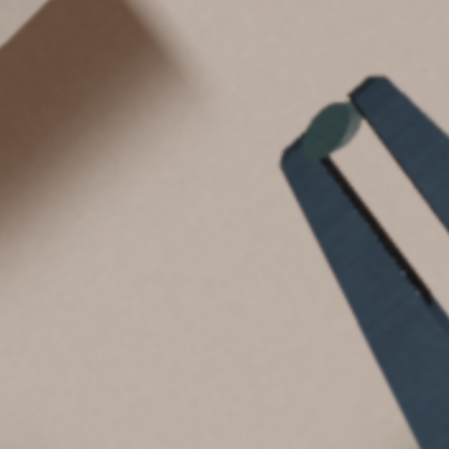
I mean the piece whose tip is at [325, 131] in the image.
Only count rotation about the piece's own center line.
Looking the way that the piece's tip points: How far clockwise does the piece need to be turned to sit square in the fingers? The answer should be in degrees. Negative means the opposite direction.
-14
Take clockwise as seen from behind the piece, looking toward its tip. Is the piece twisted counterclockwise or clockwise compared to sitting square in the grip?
clockwise
